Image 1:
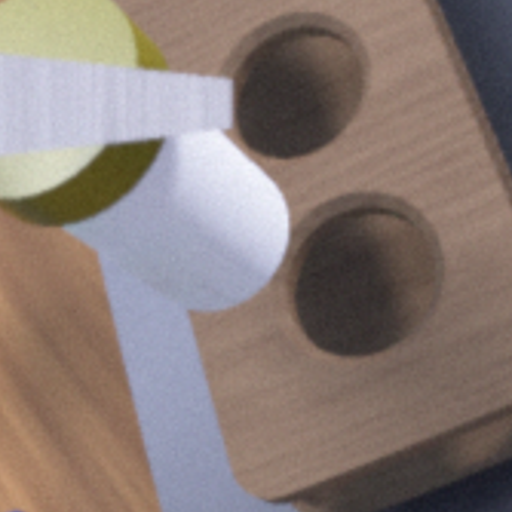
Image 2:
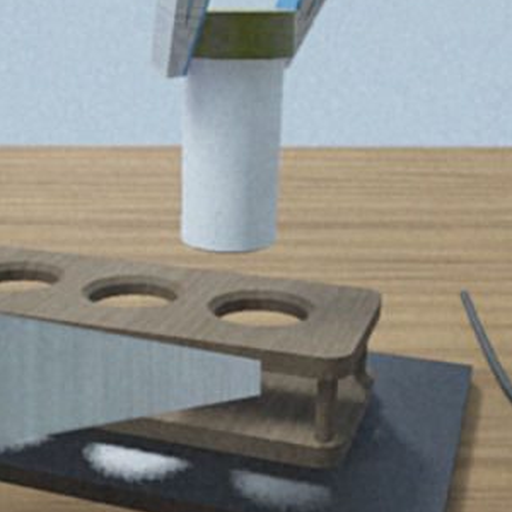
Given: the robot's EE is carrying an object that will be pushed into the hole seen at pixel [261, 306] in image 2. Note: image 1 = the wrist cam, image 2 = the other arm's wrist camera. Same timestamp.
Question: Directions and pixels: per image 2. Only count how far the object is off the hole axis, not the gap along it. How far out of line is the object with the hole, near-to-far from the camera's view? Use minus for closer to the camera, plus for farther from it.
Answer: -11.8 mm
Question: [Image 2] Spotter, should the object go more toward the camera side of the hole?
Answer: No
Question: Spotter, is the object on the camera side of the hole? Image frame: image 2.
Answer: Yes
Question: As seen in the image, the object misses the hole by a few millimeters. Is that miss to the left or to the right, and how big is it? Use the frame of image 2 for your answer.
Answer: To the left, 9.3 mm
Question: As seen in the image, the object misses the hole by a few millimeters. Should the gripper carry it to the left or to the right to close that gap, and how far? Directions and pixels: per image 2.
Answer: To the right, 9.3 mm
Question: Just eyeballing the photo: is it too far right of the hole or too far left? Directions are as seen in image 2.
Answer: It's too far left.
